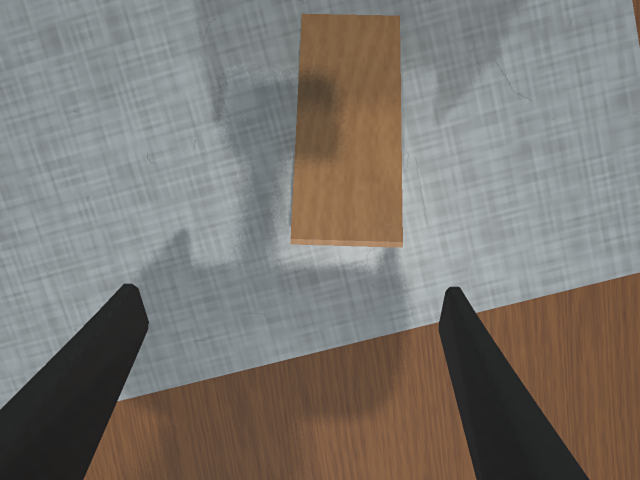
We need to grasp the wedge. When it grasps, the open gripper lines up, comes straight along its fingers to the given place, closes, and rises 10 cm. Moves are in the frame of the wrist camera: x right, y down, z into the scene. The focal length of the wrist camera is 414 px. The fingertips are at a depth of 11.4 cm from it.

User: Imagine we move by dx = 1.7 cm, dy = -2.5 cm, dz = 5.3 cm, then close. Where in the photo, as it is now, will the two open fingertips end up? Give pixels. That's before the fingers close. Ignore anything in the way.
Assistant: (242, 223) and (446, 224)

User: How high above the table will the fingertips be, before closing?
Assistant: 1.5 cm

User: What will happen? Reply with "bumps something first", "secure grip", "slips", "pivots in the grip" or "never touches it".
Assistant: secure grip
